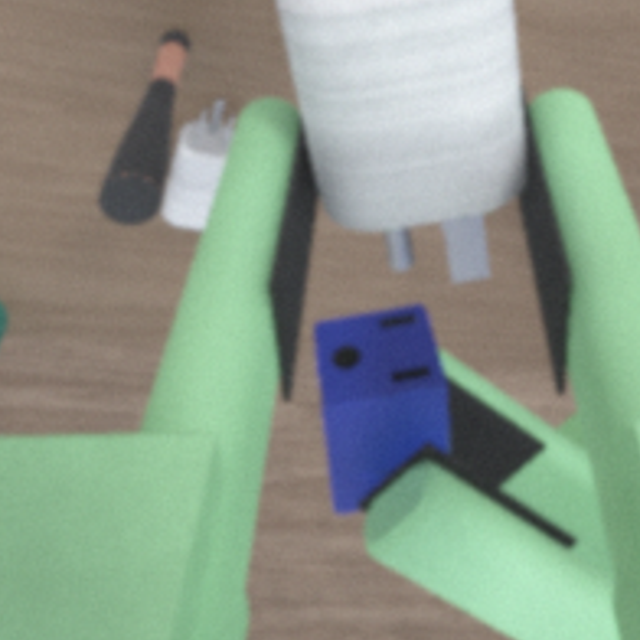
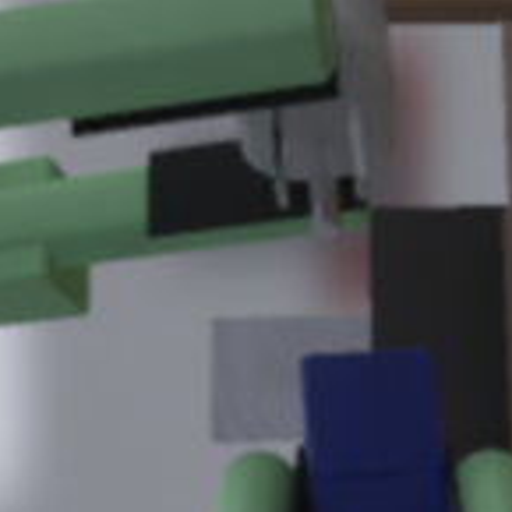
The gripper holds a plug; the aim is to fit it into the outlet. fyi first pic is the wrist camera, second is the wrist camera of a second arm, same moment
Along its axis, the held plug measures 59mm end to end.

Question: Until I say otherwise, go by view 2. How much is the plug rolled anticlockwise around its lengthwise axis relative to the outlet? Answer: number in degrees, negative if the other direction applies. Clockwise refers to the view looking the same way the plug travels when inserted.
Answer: -5.7

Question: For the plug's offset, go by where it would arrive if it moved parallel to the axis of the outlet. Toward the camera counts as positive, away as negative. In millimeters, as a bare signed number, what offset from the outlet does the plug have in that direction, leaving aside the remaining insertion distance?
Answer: 10.8

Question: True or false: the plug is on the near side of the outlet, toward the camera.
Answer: True

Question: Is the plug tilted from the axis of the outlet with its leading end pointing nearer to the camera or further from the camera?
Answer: Nearer

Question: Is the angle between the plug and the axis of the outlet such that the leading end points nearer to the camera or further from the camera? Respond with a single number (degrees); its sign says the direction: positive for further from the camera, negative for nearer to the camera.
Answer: -6.0
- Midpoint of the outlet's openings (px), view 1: [377, 351]
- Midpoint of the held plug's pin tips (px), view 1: [435, 256]
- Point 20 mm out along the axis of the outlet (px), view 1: [372, 270]
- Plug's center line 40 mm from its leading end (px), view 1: [404, 59]
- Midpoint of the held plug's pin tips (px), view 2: [324, 211]
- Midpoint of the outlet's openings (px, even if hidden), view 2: [361, 375]
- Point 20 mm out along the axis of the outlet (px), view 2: [352, 267]
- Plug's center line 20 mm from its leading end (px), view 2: [316, 118]
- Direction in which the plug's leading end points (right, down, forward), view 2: [0.09, 0.88, -0.47]
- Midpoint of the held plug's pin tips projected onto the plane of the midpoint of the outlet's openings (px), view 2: [335, 353]
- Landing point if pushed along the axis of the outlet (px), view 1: [437, 361]

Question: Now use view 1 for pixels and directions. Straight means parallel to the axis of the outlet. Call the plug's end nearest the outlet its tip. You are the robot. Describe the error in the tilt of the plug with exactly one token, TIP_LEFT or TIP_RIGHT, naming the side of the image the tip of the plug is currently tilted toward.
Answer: TIP_RIGHT

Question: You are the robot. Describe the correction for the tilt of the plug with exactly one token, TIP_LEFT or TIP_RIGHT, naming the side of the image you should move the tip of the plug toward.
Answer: TIP_LEFT
